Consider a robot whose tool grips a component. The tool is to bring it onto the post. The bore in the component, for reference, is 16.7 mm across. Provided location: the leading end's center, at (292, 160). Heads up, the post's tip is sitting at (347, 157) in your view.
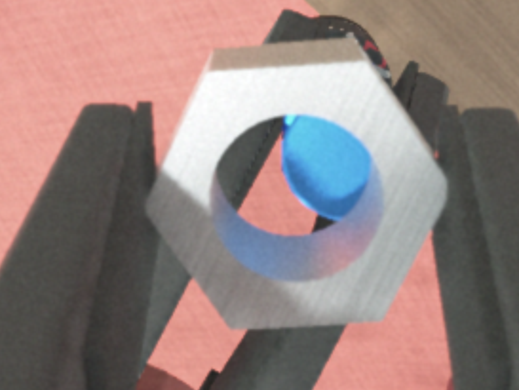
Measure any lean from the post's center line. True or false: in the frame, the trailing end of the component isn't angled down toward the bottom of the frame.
False

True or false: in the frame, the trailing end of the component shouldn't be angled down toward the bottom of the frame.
True

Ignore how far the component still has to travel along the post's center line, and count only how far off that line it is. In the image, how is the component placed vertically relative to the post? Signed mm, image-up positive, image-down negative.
+2 mm

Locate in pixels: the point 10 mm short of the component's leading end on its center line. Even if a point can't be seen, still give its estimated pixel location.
(295, 187)

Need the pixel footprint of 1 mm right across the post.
8.7

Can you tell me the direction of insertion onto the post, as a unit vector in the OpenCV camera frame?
[0.09, -0.07, 0.99]

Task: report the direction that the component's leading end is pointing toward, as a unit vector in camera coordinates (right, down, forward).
[0.06, -0.15, 0.99]

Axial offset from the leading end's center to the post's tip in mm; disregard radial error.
Unclear when looking along the axis: probably 8 to 23 mm. A look from the side would settle it.

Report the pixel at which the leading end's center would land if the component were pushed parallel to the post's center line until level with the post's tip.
(292, 140)
